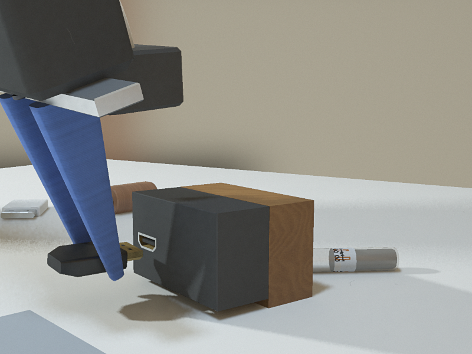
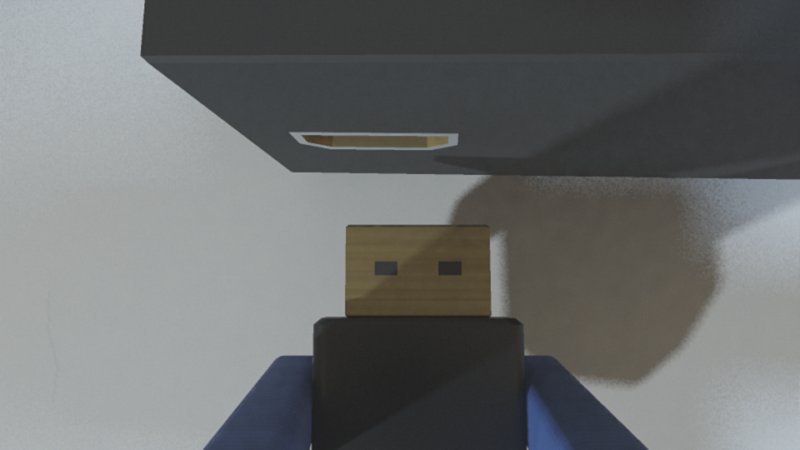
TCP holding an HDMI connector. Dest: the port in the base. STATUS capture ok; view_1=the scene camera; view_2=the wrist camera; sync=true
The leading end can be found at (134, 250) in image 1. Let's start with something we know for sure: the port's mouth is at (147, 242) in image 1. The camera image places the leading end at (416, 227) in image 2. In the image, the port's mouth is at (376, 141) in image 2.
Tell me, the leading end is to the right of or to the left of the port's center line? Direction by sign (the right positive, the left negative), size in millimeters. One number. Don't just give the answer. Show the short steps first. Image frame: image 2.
Leading end at (416, 227), port at (376, 141)
Gap along the axis ≈ 8.4 mm
Pushed straight in, it lands at (419, 146)
Its miss has a component of 42.7 px to the right
Scale that way ≈ 9.87 px/mm
Offset = 42.7 / 9.87 = 4.3 mm
Final answer: +4.3

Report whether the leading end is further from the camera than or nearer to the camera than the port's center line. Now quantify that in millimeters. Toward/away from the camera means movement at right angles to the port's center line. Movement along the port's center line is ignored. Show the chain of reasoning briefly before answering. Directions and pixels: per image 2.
Image 2: leading end at (416, 227), port at (376, 141)
Image 1: leading end at (134, 250), port at (147, 242)
Let g be the gap along the axis, d the offset away from image 2's camera, and s the offset to the right in image 2
s ≈ 4.3 mm
In image 2 it looks 8.4 mm out along the axis: 0.97 g + 0.24 d - 0.01 s = 8.4
In image 1 it looks 2.8 mm across the axis (down is positive): 0.94 d + 0.35 s = 2.8
Solving: g = 8.4 mm, d = 1.4 mm
Final answer: further, 1.4 mm

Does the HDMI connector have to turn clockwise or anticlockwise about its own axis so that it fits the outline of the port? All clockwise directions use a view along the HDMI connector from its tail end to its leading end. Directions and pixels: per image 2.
anticlockwise

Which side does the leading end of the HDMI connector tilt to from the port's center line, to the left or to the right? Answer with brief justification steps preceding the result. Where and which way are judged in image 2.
Leading end at (416, 227)
20 mm back along its center line: (417, 432)
If it were straight, that would be at (411, 431)
The difference has a component of 6.7 px to the right
At about 10.29 px/mm, that's 6.7 / 10.29 = 0.7 mm
Its tail end leans asin(0.7 / 20) = 2° that way, so its leading end points to the left
Final answer: left
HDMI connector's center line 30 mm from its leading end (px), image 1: (70, 260)
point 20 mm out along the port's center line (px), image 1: (105, 248)
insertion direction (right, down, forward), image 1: [0.79, -0.08, 0.60]
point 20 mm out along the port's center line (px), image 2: (369, 343)
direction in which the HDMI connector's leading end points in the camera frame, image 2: [0.00, -0.99, 0.13]
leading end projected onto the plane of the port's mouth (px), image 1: (151, 248)

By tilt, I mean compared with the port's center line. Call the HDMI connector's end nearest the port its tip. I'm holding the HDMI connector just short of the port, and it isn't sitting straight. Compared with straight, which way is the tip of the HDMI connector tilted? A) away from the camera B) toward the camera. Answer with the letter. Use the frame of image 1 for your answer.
A
